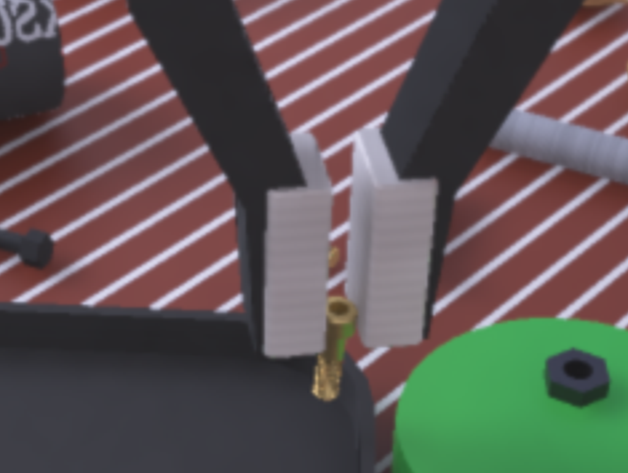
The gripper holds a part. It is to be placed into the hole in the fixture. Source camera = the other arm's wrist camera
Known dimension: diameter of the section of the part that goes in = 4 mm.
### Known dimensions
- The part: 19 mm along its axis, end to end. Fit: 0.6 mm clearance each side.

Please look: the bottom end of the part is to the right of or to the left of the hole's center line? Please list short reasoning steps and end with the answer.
Leading end at [325, 391], hole at [578, 369]
Gap along the axis ≈ 0.3 mm
Pushed straight in, it lands at [325, 393]
Its miss has a component of 248.2 px to the left
Scale that way ≈ 6.01 px/mm
Offset = 248.2 / 6.01 = 41.3 mm
Answer: left
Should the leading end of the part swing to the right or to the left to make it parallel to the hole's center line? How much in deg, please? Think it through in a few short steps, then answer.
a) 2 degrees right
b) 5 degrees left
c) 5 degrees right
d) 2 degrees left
Leading end at [325, 391]
10 mm back along its center line: [332, 348]
If it were straight, that would be at [328, 344]
The difference has a component of 5.0 px to the right
At about 6.26 px/mm, that's 5.0 / 6.26 = 0.8 mm
Its tail end leans asin(0.8 / 10) = 5° that way, so its leading end points to the left
Answer: c
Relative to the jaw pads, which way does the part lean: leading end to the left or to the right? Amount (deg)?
left, 3 degrees
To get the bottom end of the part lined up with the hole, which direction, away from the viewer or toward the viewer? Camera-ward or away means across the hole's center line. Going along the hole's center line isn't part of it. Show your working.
Leading end at [325, 391], hole at [578, 369]
Gap along the axis ≈ 0.3 mm
Pushed straight in, it lands at [325, 393]
Its miss has a component of 53.2 px toward the viewer
Scale that way ≈ 3.85 px/mm
Offset = 53.2 / 3.85 = 13.8 mm
Answer: away
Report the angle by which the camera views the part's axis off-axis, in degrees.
45 degrees
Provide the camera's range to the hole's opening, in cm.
30.5 cm
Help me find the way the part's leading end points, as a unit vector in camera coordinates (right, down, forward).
[-0.15, 0.66, 0.73]
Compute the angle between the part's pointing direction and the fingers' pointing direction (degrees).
6 degrees
